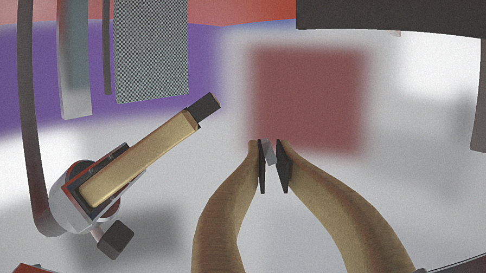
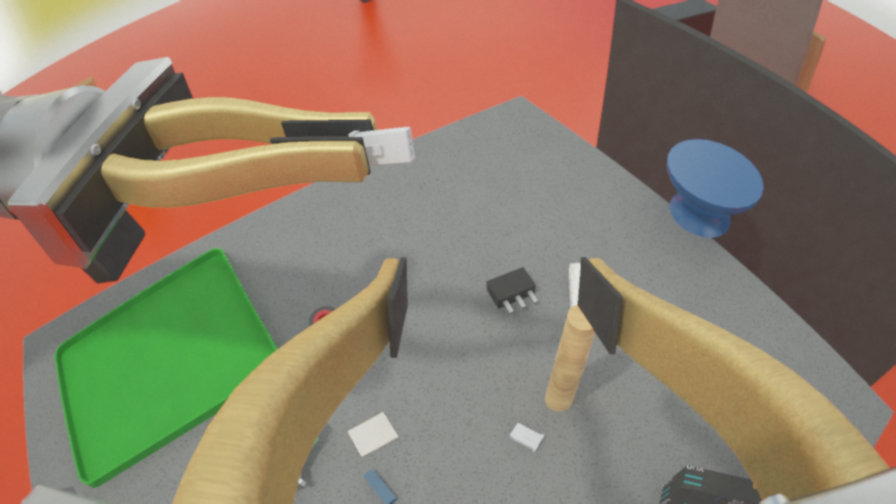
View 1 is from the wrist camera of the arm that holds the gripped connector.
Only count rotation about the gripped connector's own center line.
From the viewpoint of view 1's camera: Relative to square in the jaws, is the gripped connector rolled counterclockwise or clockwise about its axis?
Counterclockwise
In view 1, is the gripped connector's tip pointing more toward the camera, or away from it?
Away
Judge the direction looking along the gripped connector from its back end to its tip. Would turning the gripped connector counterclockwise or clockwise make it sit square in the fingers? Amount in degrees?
23 deg clockwise
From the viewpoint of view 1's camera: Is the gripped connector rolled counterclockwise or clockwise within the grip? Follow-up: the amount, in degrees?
23 deg counterclockwise
